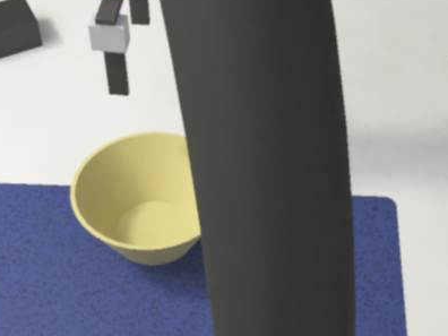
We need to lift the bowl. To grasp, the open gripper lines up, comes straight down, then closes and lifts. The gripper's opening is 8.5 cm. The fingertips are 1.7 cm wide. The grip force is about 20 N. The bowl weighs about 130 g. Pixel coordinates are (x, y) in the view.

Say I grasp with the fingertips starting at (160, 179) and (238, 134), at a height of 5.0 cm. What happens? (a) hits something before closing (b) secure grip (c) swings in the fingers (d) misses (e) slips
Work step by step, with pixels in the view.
Way in: clear.
The fingers overlap it by 0.8 cm from their tips.
Width at the pads: 0.8 cm
Once gripped, the pads press on it about 15° from head-on.
Weight: about 130 g
Center of mass: (152, 212), 6.2 cm horizontally from the middle of where it's gripped
That's more twist than the pads can resist.
Answer: c
